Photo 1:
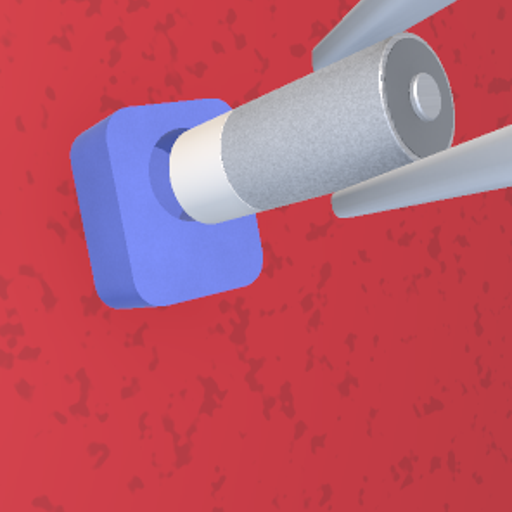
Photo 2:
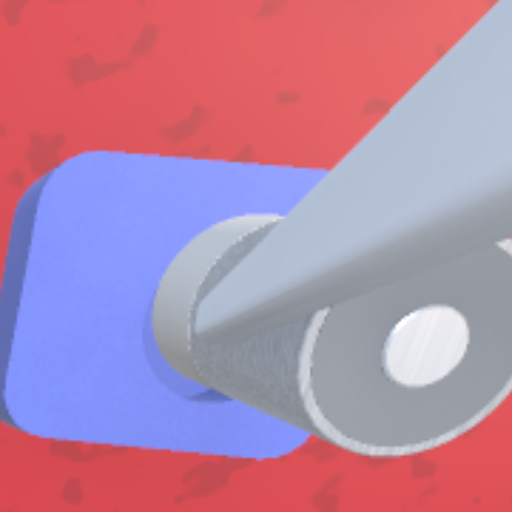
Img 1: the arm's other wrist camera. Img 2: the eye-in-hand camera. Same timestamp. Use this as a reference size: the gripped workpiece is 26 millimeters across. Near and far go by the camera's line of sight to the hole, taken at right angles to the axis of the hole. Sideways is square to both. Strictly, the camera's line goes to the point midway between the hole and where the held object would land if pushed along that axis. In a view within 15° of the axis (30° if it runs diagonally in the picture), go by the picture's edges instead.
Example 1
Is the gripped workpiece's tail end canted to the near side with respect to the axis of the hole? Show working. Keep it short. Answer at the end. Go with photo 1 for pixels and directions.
Tip at (203, 176)
50 mm back along its center line: (420, 98)
If it were straight, that would be at (401, 106)
The difference has a component of 23.7 px to the far side
At about 3.61 px/mm, that's 23.7 / 3.61 = 6.6 mm
Its tail end leans asin(6.6 / 50) = 8° that way, so its tip points to the near side
Answer: no

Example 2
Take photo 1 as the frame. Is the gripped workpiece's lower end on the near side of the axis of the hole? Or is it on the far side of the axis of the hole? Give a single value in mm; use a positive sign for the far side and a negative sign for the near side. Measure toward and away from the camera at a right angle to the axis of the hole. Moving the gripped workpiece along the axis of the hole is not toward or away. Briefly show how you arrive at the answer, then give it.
Photo 1: tip at (203, 176), hole at (187, 174)
Photo 2: tip at (234, 302), hole at (222, 323)
Let g be the gap along the axis, d the offset away from photo 1's camera, and s the offset downward in photo 1
s ≈ 2.0 mm
In photo 1 it looks 3.5 mm out along the axis: 0.68 g + 0.73 d - 0.01 s = 3.5
In photo 2 it looks -3.2 mm across the axis (down is positive): 1.0 d + 0.02 s = -3.2
Solving: g = 8.7 mm, d = -3.2 mm
Answer: -3.2
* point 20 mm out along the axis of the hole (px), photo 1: (244, 153)
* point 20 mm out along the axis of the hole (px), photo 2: (279, 321)
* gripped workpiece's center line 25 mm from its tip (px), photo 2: (311, 320)
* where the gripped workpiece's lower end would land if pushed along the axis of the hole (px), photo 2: (212, 304)
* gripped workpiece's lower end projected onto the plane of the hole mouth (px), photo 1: (181, 184)

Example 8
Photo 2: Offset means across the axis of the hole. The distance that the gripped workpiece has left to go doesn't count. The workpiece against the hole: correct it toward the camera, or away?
away
